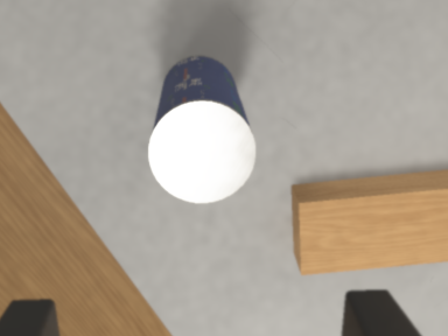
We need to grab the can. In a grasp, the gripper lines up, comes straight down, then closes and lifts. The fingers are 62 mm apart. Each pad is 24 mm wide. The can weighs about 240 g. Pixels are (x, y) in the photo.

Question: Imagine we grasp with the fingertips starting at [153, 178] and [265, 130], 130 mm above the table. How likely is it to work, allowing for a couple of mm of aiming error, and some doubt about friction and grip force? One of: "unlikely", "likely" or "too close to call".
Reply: likely
